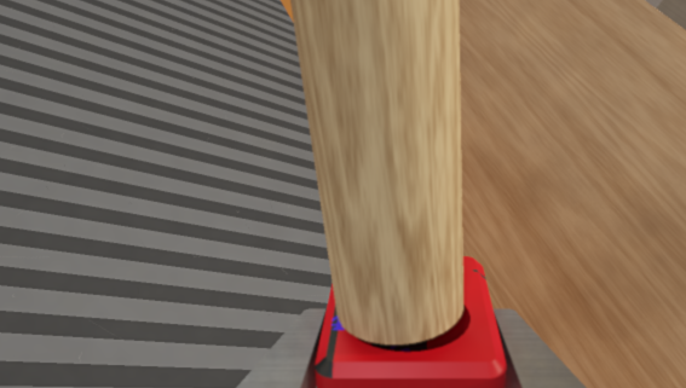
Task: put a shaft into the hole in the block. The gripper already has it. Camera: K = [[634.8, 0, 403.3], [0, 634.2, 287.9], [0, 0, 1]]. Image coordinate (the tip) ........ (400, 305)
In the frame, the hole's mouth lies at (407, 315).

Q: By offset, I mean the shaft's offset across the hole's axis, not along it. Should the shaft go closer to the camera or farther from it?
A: Farther
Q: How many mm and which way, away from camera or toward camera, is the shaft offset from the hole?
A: 1.4 mm toward the camera.
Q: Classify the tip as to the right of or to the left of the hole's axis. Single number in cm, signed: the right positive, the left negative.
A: -0.17
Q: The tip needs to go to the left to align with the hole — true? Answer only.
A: No
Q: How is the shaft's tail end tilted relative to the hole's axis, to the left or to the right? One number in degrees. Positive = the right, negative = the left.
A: -4
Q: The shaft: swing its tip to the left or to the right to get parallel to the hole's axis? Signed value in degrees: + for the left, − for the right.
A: 4
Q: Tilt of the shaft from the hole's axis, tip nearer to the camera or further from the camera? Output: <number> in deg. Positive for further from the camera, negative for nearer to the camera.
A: 4
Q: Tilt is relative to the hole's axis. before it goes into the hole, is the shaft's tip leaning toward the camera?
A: no
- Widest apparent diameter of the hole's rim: 126 px
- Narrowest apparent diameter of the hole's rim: 66 px
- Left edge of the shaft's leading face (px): (337, 308)
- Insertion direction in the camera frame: [0.00, 0.87, 0.49]
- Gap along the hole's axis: 0.38 cm
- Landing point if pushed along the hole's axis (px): (400, 319)
